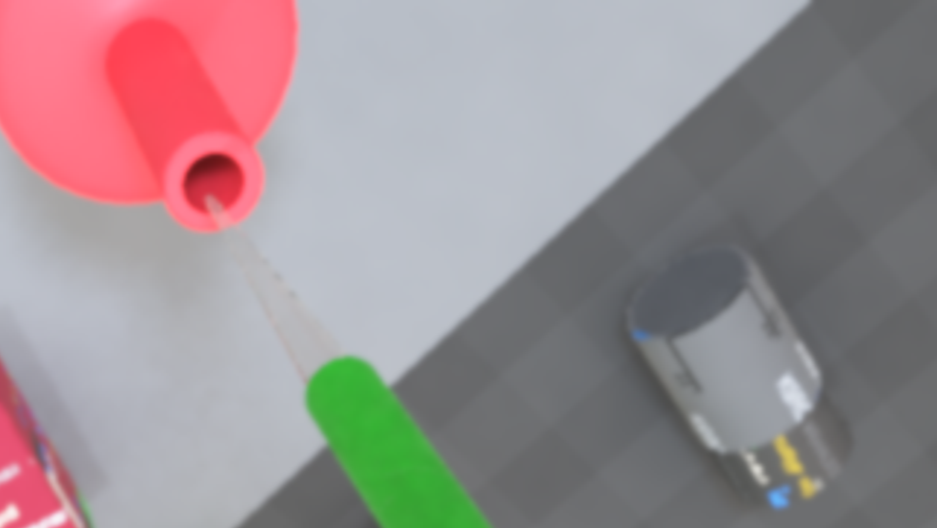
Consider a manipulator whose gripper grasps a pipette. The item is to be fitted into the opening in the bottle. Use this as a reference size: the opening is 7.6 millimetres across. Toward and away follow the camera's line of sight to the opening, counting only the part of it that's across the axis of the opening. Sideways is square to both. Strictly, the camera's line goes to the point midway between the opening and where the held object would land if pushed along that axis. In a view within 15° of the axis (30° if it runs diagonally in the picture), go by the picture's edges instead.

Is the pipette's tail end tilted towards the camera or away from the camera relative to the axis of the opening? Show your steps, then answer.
Tip at (208, 199)
50 mm back along its center line: (349, 402)
If it were straight, that would be at (308, 388)
The difference has a component of 33.0 px away from the camera
At about 9.31 px/mm, that's 33.0 / 9.31 = 3.5 mm
Its tail end leans asin(3.5 / 50) = 4° that way, so its tip points towards the camera
Answer: away

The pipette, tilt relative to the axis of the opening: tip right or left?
left
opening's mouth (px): (213, 183)
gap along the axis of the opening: 5.3 mm
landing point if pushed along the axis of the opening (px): (200, 183)
